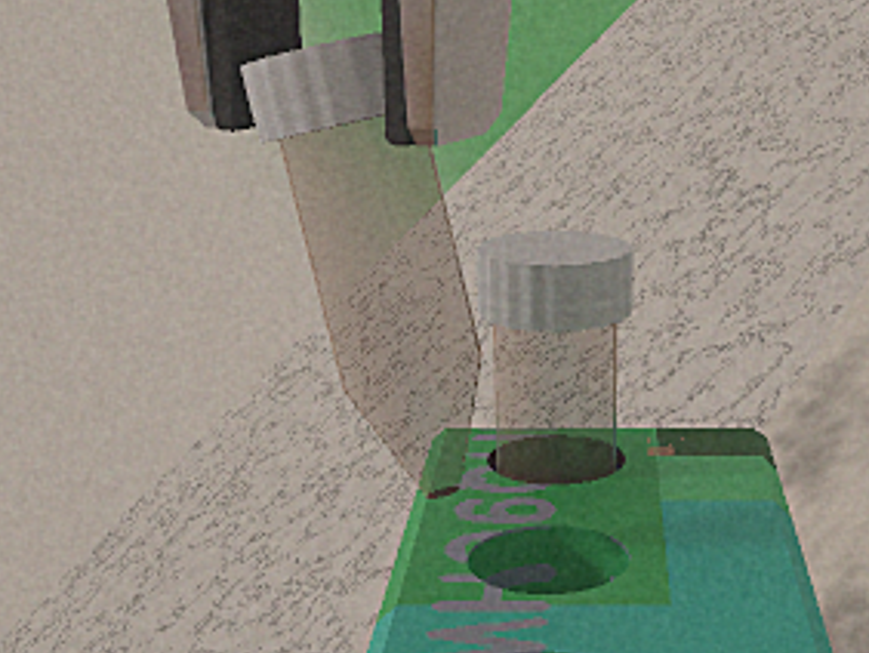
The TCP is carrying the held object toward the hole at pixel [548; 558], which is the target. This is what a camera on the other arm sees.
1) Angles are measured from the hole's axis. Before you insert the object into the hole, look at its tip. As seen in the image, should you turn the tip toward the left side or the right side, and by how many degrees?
The left side, 12 degrees
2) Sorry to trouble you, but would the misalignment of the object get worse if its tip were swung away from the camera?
No
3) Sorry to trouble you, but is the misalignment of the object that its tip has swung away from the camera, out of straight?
No
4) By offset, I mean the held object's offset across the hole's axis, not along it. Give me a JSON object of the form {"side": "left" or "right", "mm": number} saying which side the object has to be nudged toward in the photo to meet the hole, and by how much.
{"side": "right", "mm": 9.5}
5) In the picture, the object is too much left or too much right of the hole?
Too much left
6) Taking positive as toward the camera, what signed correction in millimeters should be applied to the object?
+3.3 mm
